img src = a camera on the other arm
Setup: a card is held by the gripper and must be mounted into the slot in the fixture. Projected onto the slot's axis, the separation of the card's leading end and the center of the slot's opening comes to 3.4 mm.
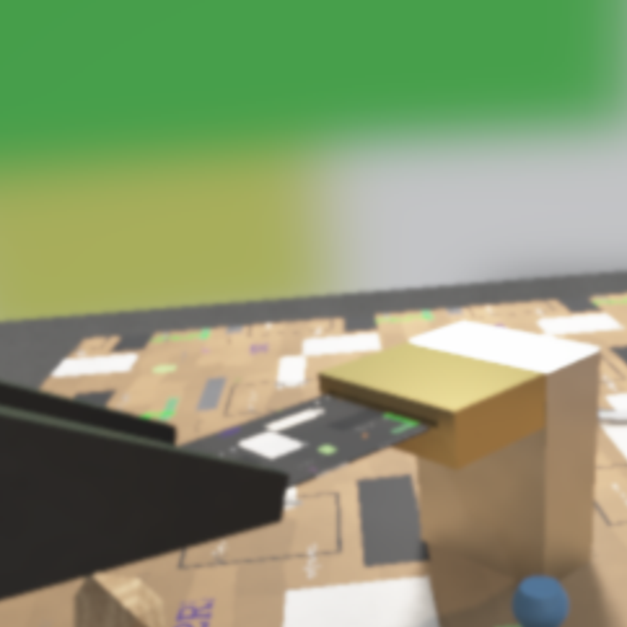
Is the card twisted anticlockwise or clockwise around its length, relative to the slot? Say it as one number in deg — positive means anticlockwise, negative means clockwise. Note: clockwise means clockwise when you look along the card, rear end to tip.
0
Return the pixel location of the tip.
[373, 411]
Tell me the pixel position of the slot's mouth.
[379, 407]
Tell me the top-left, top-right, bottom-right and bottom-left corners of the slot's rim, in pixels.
[327, 389], [437, 421], [438, 429], [328, 395]
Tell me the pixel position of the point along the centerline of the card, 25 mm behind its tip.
[316, 432]
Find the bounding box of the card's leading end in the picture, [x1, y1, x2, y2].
[326, 395, 427, 428]
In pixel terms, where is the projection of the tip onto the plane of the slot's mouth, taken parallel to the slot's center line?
[380, 408]
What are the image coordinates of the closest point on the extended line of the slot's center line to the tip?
[372, 410]
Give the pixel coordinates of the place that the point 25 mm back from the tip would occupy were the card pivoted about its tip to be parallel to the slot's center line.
[316, 433]
